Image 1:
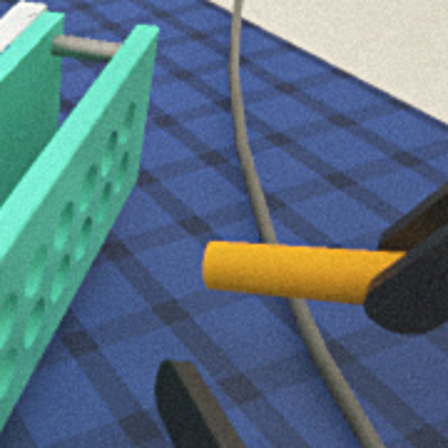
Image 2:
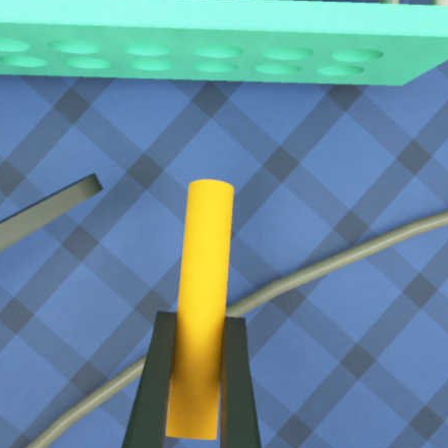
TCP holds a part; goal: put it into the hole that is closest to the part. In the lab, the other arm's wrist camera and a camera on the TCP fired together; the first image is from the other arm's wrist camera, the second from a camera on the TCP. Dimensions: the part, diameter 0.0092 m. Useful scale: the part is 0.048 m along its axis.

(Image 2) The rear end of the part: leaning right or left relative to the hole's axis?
left
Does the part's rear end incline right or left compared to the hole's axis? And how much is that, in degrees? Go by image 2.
left, 3°
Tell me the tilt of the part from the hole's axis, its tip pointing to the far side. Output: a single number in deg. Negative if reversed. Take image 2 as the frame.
18
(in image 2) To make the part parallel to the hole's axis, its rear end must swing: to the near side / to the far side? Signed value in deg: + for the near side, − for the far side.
-18
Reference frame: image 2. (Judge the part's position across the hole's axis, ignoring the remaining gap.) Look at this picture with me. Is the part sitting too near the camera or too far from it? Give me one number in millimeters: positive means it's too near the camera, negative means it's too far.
+2.6 mm
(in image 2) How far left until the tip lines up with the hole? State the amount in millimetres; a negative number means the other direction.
-0.4
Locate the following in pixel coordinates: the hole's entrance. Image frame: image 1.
(83, 238)
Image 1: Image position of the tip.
(210, 265)
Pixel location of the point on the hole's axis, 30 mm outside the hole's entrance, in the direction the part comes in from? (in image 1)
(235, 280)
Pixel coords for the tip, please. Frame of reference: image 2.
(211, 187)
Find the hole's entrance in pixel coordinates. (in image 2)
(215, 66)
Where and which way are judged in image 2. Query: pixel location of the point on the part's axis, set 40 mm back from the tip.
(194, 390)
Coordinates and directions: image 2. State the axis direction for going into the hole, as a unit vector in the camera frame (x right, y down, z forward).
[0.02, -1.00, -0.02]
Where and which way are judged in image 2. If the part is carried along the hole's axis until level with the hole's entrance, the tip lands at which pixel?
(213, 64)
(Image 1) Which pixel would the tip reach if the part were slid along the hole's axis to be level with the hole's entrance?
(83, 230)
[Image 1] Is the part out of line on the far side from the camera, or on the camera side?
On the camera side, 2.0 mm.
